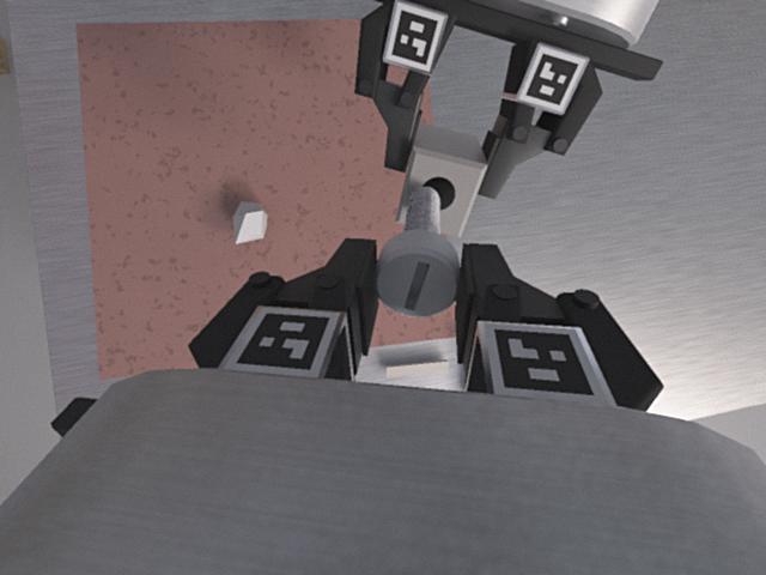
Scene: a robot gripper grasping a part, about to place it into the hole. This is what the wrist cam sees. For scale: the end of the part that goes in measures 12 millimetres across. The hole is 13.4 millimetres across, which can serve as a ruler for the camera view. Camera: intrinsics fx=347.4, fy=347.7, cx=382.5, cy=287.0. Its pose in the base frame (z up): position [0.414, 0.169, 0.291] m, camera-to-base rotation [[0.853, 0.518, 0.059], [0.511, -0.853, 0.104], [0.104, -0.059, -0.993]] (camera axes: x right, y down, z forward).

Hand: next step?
Move the part 5 mm right and 3 mm toward the camera. Then guide it straight in.
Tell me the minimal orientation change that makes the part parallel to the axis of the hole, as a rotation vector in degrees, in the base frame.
[-1, -1, 0]
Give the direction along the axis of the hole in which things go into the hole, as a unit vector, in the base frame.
[-0.14, 0.64, -0.75]
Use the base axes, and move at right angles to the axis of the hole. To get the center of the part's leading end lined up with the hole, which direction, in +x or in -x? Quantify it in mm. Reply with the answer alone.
+x, 3 mm
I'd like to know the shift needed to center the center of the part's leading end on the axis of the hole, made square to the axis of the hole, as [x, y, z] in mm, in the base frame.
[3.1, 3.8, 2.7]
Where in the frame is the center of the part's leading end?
(424, 200)
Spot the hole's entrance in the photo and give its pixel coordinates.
(437, 194)
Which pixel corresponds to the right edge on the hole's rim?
(455, 194)
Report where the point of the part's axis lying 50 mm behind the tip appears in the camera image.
(417, 273)
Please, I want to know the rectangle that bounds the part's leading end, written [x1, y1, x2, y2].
[409, 186, 439, 214]
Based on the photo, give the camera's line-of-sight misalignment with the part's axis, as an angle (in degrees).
23°
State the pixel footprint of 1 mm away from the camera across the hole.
2.5
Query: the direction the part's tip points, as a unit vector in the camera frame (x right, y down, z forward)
[0.13, -0.59, 0.79]
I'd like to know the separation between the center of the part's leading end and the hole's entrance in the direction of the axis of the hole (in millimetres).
0 mm
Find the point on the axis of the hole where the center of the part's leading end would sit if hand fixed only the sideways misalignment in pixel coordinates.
(437, 194)
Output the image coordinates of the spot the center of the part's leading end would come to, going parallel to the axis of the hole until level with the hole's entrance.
(424, 200)
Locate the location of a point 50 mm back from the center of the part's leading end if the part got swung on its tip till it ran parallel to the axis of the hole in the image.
(417, 269)
